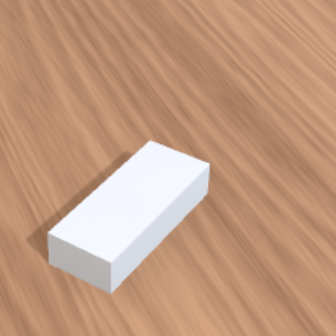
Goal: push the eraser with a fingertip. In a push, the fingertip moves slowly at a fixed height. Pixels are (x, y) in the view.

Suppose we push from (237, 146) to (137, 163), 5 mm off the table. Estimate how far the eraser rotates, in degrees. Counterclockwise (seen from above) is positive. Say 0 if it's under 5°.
22
